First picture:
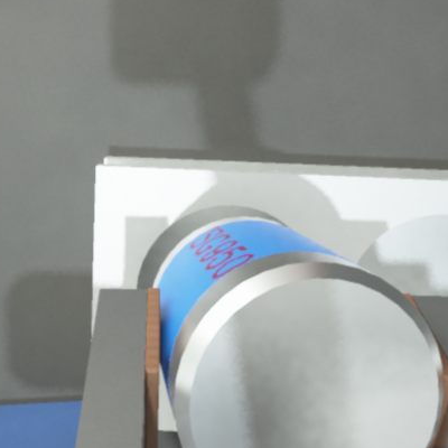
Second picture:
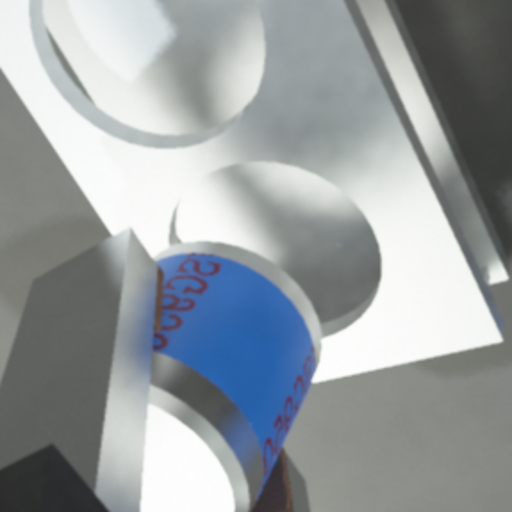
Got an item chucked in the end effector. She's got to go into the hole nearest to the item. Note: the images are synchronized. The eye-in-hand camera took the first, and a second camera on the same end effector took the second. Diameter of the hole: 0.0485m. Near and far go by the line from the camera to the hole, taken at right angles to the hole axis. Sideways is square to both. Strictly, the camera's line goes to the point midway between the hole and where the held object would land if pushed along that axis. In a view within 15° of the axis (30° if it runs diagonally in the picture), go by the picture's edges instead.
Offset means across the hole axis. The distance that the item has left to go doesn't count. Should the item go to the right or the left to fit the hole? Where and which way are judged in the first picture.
It should go to the left.
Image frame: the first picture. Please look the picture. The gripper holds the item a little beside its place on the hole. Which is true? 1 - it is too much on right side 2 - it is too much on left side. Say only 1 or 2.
1
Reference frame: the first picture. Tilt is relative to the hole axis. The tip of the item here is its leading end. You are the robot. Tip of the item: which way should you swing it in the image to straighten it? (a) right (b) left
a
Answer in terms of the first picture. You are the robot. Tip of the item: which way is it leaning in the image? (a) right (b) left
b
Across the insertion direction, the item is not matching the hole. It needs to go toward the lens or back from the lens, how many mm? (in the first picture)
Back from the lens, 4.3 mm.
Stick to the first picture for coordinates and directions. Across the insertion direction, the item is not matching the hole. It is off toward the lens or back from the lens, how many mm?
Toward the lens, 4.3 mm.
